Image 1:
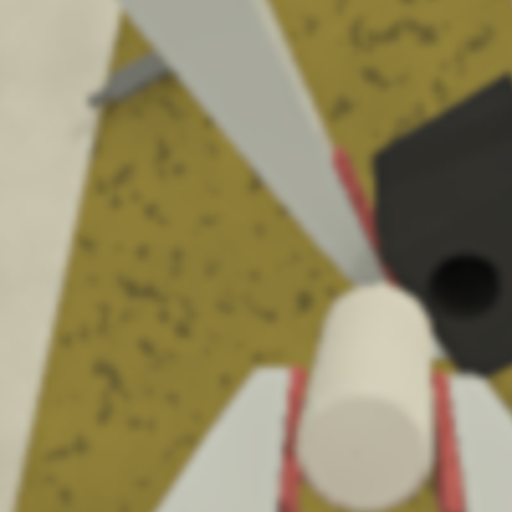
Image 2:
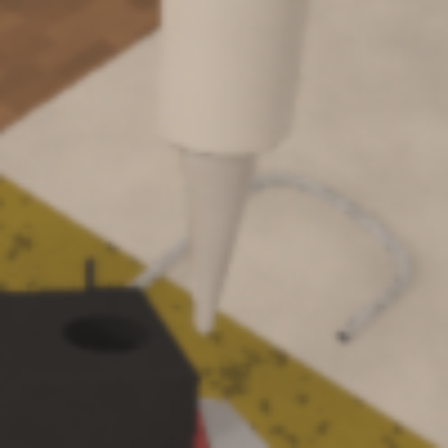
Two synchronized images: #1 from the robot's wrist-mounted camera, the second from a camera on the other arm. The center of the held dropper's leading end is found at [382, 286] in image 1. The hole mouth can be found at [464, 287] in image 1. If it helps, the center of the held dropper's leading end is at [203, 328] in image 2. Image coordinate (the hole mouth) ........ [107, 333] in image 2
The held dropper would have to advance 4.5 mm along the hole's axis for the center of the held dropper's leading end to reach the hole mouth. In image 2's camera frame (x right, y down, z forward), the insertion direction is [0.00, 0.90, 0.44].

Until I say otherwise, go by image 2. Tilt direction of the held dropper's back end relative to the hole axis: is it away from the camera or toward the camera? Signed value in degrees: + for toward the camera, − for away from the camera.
+12

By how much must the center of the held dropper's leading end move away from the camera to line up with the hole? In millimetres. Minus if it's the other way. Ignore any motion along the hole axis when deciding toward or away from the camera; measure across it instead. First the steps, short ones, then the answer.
Image 2: tip at [203, 328], hole at [107, 333]
Image 1: tip at [382, 286], hole at [464, 287]
Let g be the gap along the axis, d the offset away from image 2's camera, and s the offset to the right in image 2
s ≈ 13.8 mm
In image 2 it looks 1.2 mm out along the axis: 0.92 g + 0.4 d - 0.02 s = 1.2
In image 1 it looks -2.9 mm out along the axis: 0.45 g + 0.89 d + 0.07 s = -2.9
Solving: g = 4.5 mm, d = -6.6 mm
Answer: +6.6

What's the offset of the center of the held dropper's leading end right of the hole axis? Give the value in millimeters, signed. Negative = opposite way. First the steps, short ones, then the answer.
Tip at [203, 328], hole at [107, 333]
Gap along the axis ≈ 4.5 mm
Pushed straight in, it lands at [201, 357]
Its miss has a component of 95.3 px right
Scale that way ≈ 6.92 px/mm
Offset = 95.3 / 6.92 = 13.8 mm
Answer: +13.8
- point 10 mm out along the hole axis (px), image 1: [469, 312]
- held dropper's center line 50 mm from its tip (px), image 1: [371, 378]
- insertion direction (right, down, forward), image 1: [0.06, -0.48, 0.87]
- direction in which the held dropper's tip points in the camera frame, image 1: [0.12, -0.30, 0.95]
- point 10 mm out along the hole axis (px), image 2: [110, 270]
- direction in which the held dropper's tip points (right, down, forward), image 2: [0.04, 0.79, 0.61]
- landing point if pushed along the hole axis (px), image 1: [381, 274]

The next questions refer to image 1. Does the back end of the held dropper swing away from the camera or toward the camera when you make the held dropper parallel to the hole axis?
away

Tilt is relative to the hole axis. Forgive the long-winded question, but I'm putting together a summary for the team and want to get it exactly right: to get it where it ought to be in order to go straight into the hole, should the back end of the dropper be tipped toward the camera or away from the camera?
Away
